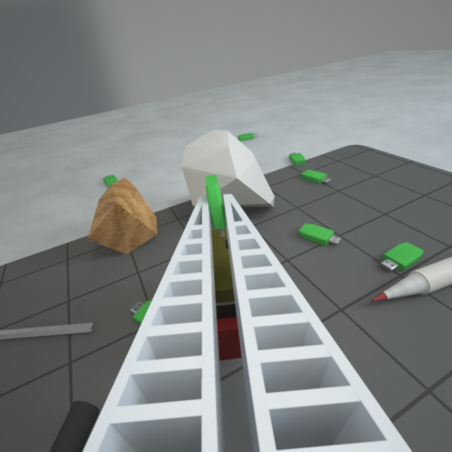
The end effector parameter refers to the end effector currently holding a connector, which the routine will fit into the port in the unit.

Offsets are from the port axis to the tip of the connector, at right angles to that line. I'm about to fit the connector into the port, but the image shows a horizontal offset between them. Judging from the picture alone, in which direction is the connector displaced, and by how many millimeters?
Left, 3 mm.
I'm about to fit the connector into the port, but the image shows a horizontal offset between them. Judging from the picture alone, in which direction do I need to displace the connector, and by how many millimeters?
Right, 3 mm.
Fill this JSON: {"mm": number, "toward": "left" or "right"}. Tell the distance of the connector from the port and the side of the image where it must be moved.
{"mm": 3, "toward": "right"}
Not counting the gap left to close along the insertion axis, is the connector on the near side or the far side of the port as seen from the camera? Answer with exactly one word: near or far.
near
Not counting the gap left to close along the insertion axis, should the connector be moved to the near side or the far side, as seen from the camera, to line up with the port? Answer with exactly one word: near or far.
far
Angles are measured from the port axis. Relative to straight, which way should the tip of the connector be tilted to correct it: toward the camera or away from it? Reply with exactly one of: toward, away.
away
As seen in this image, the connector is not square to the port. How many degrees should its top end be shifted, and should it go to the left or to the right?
3 degrees, to the right
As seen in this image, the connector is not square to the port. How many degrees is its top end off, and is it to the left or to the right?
3 degrees, to the left
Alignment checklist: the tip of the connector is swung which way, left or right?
right
